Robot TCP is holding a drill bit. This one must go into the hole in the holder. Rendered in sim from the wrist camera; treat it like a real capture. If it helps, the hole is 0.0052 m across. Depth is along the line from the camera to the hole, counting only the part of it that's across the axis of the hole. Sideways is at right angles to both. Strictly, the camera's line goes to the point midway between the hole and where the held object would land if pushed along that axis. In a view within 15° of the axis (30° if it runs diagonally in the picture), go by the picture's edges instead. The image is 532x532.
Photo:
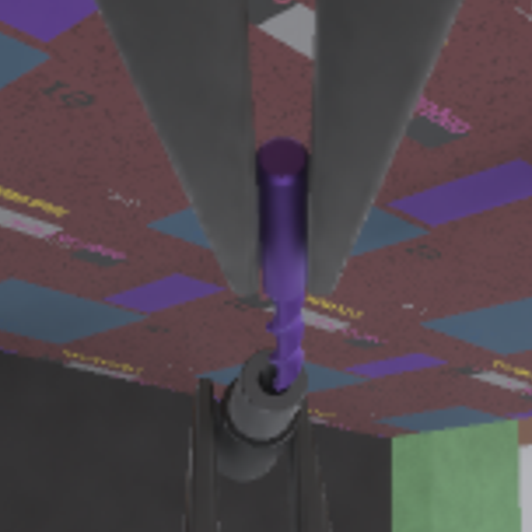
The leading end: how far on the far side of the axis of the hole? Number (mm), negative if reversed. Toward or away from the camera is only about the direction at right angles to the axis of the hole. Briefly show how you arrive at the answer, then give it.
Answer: Leading end at (285, 376), hole at (274, 379)
Gap along the axis ≈ 11.4 mm
Pushed straight in, it lands at (274, 397)
Its miss has a component of 16.3 px towards the camera
Scale that way ≈ 6.16 px/mm
Offset = 16.3 / 6.16 = 2.6 mm
Final answer: -2.6

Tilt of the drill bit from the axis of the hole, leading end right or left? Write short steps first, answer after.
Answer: Leading end at (285, 376)
50 mm back along its center line: (283, 222)
If it were straight, that would be at (360, 227)
The difference has a component of 71.3 px left
At about 10.14 px/mm, that's 71.3 / 10.14 = 7.0 mm
Its back end leans asin(7.0 / 50) = 8° that way, so its leading end points right
Final answer: right
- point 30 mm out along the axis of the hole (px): (307, 311)
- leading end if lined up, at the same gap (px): (285, 357)
